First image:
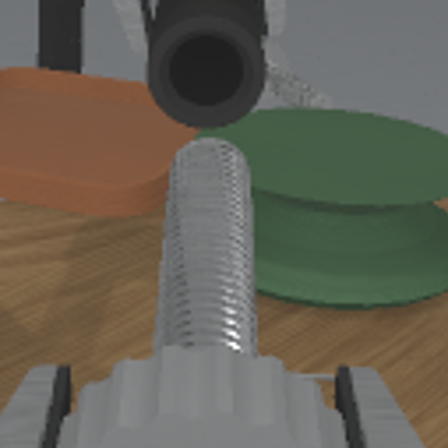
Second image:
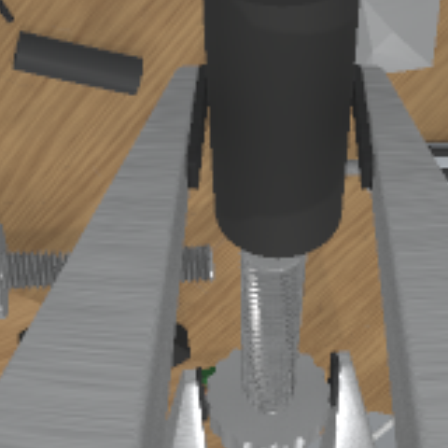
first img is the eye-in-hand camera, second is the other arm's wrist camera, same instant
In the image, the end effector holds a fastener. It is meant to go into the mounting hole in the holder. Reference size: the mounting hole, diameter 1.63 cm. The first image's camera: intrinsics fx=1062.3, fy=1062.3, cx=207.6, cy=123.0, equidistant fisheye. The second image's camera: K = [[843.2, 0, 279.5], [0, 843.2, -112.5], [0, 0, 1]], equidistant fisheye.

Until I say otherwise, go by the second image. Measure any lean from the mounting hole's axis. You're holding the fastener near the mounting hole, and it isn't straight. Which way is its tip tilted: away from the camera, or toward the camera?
toward
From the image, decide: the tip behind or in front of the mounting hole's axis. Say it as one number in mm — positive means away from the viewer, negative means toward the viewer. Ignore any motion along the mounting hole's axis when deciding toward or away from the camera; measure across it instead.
+10.9
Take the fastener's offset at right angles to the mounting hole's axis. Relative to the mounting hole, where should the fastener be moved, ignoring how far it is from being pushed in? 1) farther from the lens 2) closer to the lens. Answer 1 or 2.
2
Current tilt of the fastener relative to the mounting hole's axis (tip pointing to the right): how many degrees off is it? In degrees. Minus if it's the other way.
+1
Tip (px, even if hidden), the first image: [209, 172]
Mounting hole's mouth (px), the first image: [206, 74]
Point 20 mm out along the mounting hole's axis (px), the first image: [206, 109]
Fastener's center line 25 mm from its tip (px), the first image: [208, 238]
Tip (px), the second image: [273, 243]
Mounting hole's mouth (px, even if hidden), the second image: [278, 209]
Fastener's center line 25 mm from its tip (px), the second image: [271, 299]
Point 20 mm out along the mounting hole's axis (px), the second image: [277, 266]
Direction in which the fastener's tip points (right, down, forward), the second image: [0.03, -0.87, -0.49]
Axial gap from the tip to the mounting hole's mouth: 25.5 mm
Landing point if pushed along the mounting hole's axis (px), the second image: [274, 171]
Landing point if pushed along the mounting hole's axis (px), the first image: [209, 121]
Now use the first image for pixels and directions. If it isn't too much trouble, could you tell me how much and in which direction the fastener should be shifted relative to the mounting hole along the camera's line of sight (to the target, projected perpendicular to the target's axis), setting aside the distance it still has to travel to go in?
11.0 mm toward the camera
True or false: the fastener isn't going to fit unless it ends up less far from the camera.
True
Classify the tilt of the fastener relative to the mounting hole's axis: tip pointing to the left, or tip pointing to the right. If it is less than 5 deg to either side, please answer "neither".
neither
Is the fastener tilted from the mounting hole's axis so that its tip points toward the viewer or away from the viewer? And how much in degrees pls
2 deg toward
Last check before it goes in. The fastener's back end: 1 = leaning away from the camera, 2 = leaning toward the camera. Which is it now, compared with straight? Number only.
1
